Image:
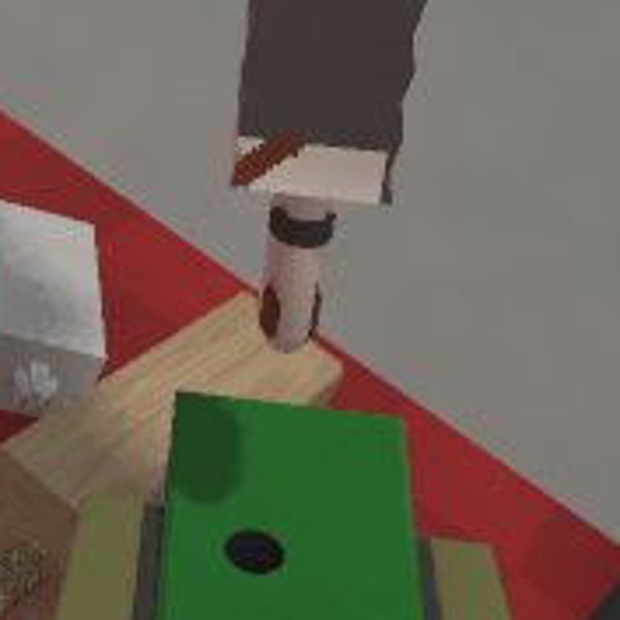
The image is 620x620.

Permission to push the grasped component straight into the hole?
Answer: Yes. It's lined up and straight, so push it straight in.
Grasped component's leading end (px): (284, 341)
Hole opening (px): (254, 551)
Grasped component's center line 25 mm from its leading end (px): (327, 39)
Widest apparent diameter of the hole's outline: 62 px
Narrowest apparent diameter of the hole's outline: 43 px
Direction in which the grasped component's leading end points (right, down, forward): [-0.06, 0.89, 0.45]
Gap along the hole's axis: 20.4 mm
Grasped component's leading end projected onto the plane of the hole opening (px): (254, 551)
